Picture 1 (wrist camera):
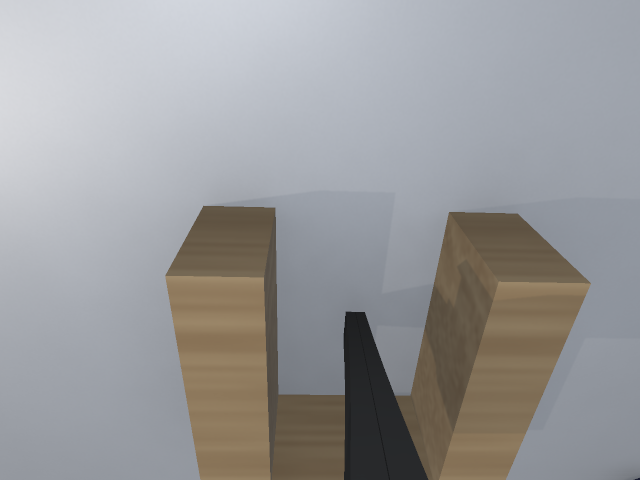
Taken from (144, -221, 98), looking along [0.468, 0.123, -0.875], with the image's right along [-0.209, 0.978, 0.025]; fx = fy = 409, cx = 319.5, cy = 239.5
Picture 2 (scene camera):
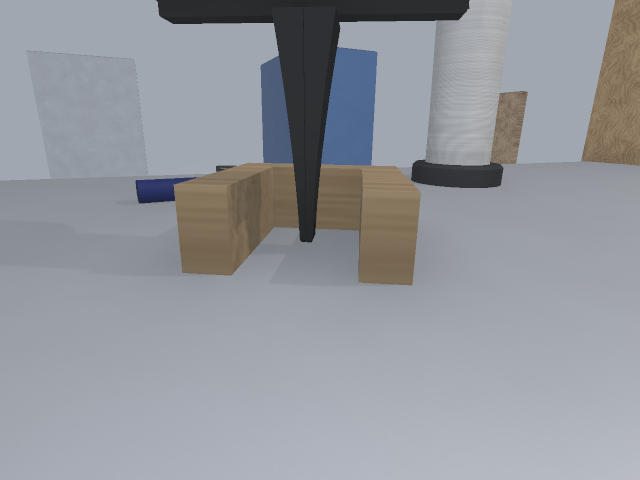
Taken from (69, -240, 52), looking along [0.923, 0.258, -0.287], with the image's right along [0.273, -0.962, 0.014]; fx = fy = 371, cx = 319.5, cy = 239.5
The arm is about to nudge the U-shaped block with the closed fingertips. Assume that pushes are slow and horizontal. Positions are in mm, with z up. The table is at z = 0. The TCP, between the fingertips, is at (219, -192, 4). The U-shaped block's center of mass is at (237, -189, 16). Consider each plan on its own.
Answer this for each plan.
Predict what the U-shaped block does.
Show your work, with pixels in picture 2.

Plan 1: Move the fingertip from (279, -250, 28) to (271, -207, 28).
Center of mass: (312, 205)
Path: (443, 176) to (361, 174)
Looking along the push, its line passes 31 mm right of the center of mass.
Pushing on the right turns it counterclockwise.
Answer: It slides, and turns counterclockwise by about 10° (seen from above).

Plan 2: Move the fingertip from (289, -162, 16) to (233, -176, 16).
Center of mass: (312, 205)
Path: (295, 188) to (282, 206)
Looking along the push, its line passes 14 mm right of the center of mass.
Pushing on the right turns it counterclockwise.
Answer: It slides, and turns counterclockwise by about 20° (seen from above).

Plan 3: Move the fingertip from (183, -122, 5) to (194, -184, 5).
Center of mass: (312, 205)
Path: (113, 246) to (267, 253)
Looking along the push, its line passes 41 mm right of the center of mass.
Pushing on the right turns it counterclockwise.
Answer: It slides, and turns counterclockwise by about 20° (seen from above).

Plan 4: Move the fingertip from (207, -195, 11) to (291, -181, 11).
Center of mass: (312, 205)
Path: (305, 234) to (324, 197)
Looking along the push, its line passes 1 mm right of the center of mass.
That leaves almost no lever to turn it.
Answer: It slides along with almost no turn.

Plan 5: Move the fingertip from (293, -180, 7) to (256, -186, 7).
Center of mass: (312, 205)
Path: (324, 202) to (317, 215)
The line of the push goes through the center of mass.
That leaves almost no lever to turn it.
Answer: It slides along with almost no turn.

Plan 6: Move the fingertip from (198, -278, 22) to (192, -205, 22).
Center of mass: (312, 205)
Path: (543, 230) to (319, 217)
Looking along the push, its line passes 46 mm left of the center of mass.
Pushing on the left turns it clockwise.
Answer: It slides, and turns clockwise by about 25° (seen from above).

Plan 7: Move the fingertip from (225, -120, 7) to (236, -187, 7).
Center of mass: (312, 205)
Path: (173, 218) to (307, 223)
The line of the push goes through the center of mass.
That leaves almost no lever to turn it.
Answer: It slides along with almost no turn.

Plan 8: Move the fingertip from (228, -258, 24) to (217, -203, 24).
Center of mass: (312, 205)
Path: (469, 201) to (330, 197)
Looking along the push, its line passes 22 mm left of the center of mass.
Pushing on the left turns it clockwise.
Answer: It slides, and turns clockwise by about 15° (seen from above).
